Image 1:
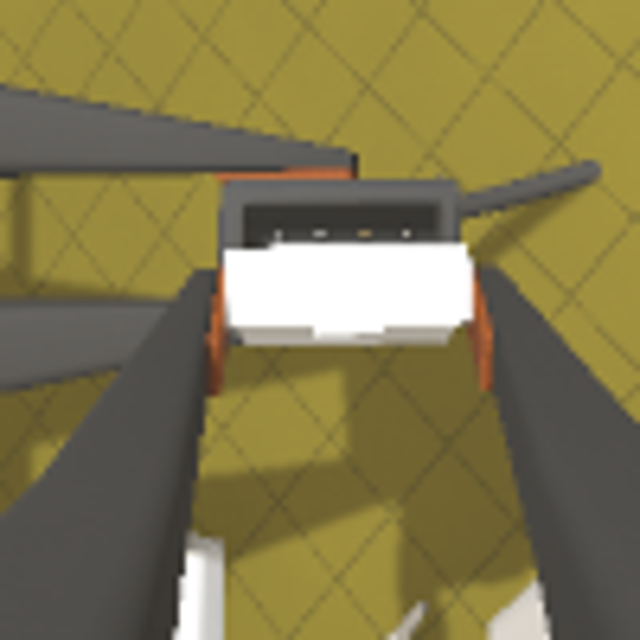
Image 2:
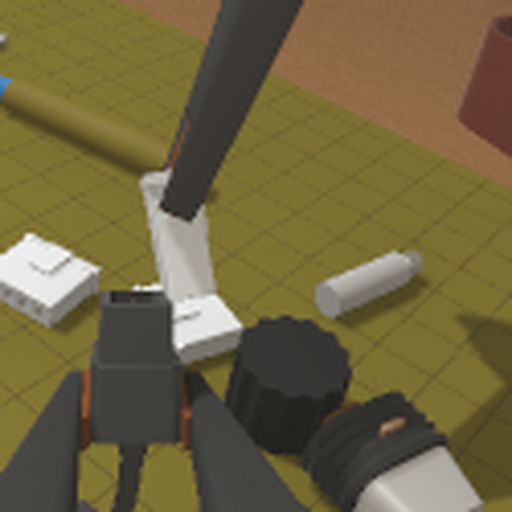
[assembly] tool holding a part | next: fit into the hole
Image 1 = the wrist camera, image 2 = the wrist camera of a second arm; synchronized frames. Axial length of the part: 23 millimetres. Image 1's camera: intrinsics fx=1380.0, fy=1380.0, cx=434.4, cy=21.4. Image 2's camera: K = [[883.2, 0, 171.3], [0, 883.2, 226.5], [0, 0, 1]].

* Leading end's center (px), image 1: (347, 312)
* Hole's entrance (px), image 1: (342, 235)
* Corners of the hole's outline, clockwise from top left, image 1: (240, 203), (443, 201), (444, 267), (240, 270)
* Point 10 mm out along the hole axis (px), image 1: (344, 235)
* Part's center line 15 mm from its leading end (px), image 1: (348, 295)
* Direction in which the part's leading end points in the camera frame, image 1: [-0.07, 0.34, 0.94]
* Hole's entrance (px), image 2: (134, 297)
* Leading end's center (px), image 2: (187, 291)
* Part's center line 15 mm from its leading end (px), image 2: (173, 215)
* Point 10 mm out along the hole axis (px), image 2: (135, 244)
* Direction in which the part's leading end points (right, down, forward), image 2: [0.18, 0.98, 0.03]
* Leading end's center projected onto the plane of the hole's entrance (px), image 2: (187, 297)
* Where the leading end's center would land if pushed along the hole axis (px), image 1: (346, 311)
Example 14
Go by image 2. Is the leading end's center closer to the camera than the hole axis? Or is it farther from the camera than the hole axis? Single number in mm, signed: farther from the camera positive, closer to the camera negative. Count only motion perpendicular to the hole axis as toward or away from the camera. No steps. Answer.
1.1
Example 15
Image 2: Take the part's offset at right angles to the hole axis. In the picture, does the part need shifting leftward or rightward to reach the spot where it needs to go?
It needs shifting leftward.
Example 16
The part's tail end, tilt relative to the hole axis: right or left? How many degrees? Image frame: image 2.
11° left
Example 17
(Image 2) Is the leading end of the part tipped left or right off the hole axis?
Right
